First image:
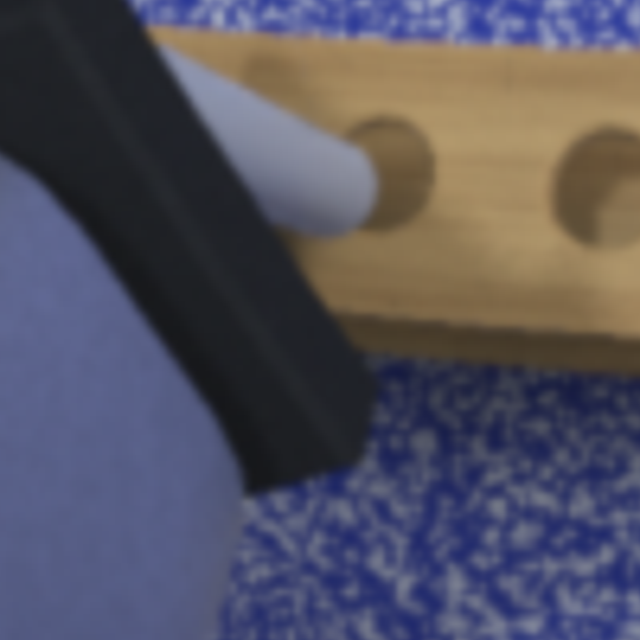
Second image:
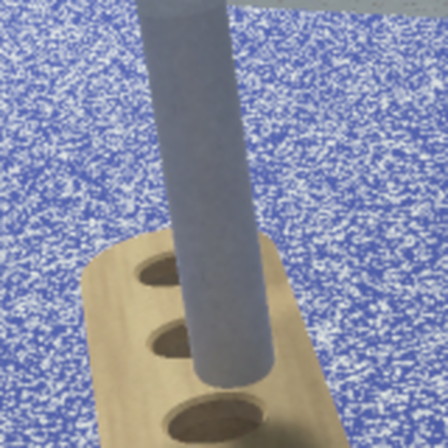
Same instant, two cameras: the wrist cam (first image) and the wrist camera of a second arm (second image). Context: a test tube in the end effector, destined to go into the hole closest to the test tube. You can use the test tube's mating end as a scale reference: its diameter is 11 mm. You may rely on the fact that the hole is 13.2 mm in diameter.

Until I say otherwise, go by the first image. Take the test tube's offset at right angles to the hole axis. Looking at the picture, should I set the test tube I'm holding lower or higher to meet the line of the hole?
higher
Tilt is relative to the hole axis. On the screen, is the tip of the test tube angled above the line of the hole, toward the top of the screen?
Yes
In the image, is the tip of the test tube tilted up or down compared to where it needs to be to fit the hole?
up
